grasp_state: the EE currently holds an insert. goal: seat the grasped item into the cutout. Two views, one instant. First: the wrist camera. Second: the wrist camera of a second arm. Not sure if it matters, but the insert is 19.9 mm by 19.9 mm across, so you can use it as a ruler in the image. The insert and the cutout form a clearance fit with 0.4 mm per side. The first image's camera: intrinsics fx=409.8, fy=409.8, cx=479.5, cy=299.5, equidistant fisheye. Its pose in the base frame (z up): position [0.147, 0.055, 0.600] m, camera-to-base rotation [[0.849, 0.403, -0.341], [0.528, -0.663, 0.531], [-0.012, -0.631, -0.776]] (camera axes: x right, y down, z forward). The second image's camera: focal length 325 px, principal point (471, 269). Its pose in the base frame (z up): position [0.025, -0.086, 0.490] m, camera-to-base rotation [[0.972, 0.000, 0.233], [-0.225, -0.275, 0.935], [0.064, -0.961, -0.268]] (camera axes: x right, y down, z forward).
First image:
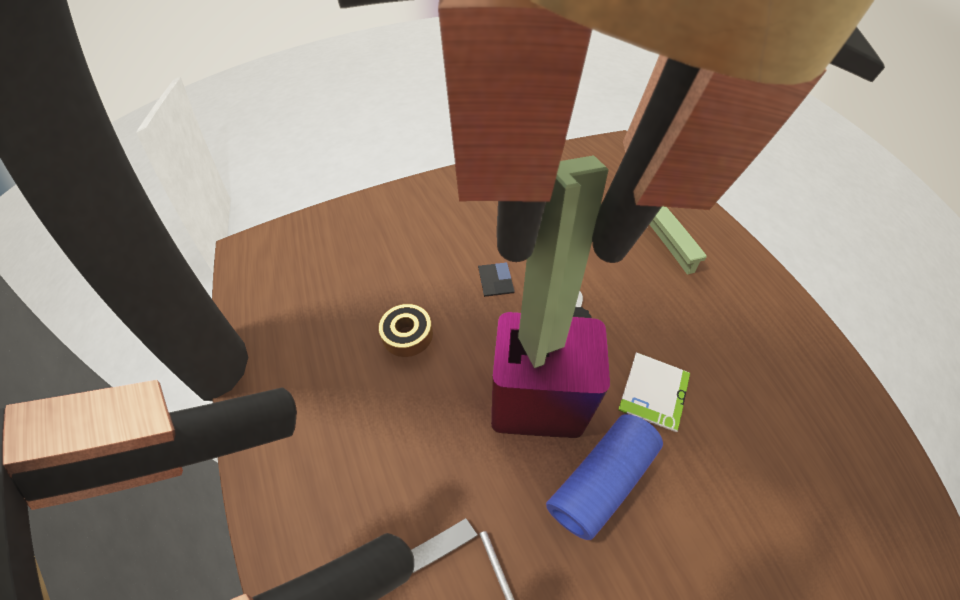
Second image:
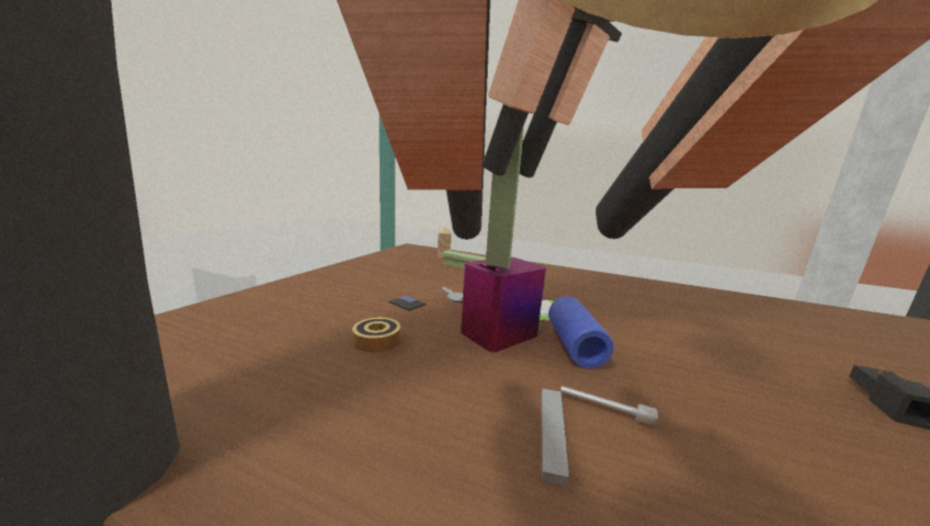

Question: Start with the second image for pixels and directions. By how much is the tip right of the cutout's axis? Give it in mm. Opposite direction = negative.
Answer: 5
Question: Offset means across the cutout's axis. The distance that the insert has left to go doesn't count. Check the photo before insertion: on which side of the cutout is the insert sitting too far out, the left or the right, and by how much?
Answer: The right, 5 mm
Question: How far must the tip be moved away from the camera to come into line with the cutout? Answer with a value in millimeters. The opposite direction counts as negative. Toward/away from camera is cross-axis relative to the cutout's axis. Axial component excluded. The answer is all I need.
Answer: -5
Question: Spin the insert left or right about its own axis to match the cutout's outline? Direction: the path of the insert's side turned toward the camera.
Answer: left
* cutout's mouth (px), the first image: (530, 346)
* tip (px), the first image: (543, 346)
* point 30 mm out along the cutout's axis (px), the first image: (535, 311)
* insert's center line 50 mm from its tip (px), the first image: (556, 282)
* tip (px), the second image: (500, 264)
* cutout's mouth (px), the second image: (494, 266)
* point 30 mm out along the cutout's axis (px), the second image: (497, 230)
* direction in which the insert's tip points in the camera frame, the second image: [-0.06, 0.96, 0.27]
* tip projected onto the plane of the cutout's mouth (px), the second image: (500, 265)
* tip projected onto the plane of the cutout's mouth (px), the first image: (543, 347)
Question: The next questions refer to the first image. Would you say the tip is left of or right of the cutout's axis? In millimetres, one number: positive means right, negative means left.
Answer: 7
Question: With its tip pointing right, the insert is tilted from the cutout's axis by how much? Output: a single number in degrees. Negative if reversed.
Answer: 0
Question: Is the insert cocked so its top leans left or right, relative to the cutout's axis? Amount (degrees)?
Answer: 0°
